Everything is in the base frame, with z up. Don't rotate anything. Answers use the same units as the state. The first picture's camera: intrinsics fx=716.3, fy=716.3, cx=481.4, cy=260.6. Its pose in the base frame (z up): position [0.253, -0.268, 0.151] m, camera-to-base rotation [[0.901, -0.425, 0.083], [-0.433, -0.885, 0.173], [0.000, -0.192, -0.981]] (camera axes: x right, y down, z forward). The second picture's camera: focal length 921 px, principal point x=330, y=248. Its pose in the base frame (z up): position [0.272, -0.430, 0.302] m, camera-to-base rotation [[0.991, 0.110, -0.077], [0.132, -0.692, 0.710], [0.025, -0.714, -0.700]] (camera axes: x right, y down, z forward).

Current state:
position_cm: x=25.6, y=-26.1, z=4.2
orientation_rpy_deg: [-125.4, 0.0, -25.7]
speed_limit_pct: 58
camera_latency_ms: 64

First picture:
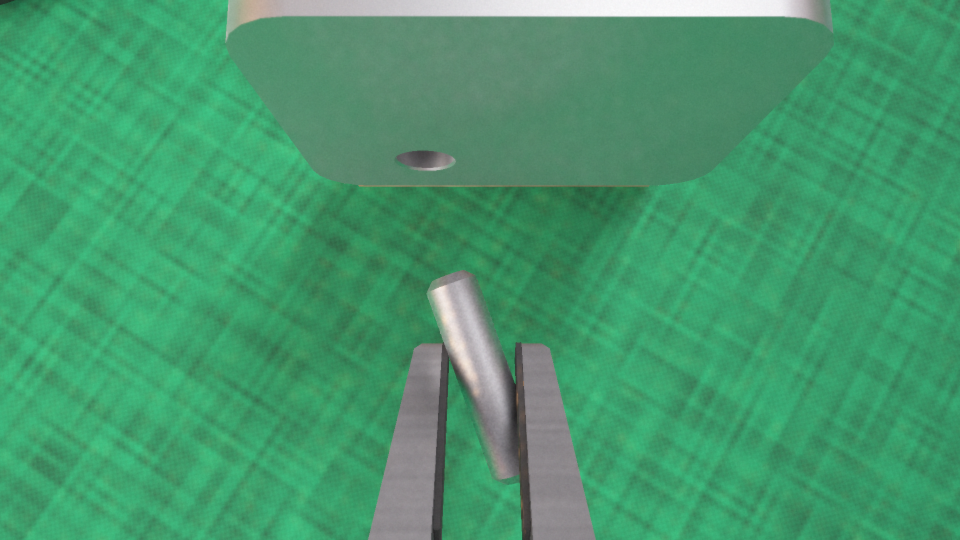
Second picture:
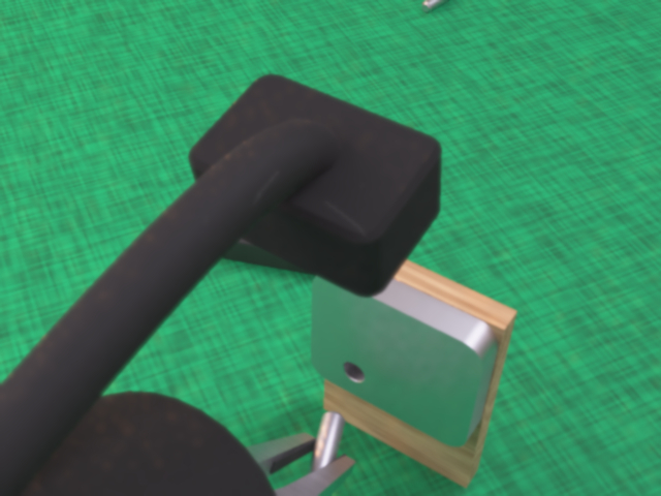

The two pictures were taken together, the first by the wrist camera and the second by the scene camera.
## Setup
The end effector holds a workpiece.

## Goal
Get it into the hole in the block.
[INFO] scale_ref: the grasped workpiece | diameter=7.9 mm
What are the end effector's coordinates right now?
x=25.6, y=-26.1, z=4.2
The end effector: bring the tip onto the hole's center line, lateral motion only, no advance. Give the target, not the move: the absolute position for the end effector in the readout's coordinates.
x=25.3, y=-26.0, z=4.5
